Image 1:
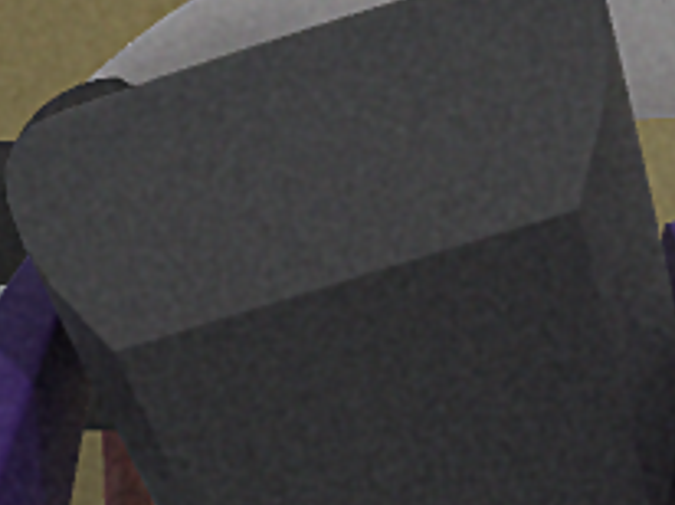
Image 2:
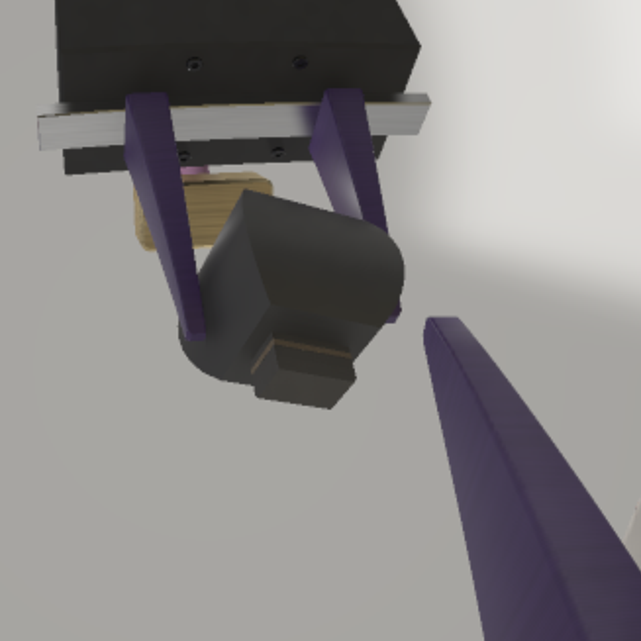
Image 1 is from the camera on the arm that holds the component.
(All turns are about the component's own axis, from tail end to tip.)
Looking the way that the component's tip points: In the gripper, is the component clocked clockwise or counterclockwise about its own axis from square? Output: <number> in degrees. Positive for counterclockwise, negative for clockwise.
+17.2
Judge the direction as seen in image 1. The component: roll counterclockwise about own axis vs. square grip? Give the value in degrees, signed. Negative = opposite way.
+17.2
